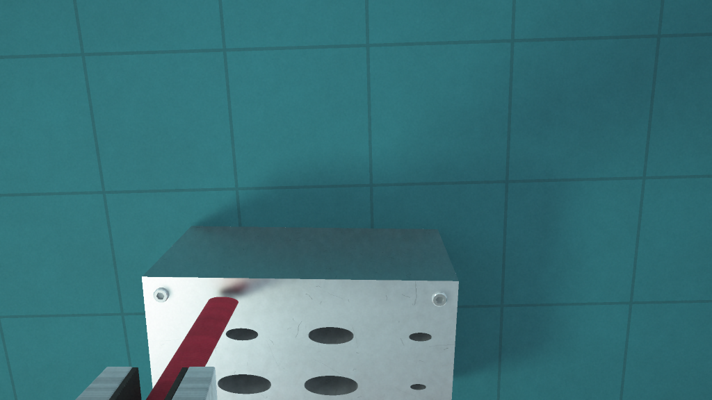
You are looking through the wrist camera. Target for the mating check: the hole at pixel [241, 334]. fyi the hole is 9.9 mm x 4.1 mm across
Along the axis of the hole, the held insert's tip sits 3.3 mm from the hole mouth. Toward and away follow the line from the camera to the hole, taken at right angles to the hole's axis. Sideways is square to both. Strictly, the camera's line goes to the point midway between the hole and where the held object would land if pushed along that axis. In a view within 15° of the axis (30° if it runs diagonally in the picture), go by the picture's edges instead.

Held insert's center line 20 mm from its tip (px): [201, 340]
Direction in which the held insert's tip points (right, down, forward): [0.06, -0.33, 0.94]
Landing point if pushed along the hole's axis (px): [226, 296]
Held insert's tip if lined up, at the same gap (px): [239, 339]

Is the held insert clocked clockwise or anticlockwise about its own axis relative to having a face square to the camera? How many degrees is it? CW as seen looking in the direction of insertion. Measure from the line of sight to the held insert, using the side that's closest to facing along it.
Anticlockwise, 31°

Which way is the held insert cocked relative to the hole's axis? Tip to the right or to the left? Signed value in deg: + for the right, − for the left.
1

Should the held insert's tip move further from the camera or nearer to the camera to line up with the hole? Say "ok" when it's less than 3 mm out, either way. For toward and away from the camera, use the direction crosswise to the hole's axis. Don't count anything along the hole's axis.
Further

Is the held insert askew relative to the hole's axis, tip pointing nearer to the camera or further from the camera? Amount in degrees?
Nearer, 5°

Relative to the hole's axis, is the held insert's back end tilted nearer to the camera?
No
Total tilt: 5°
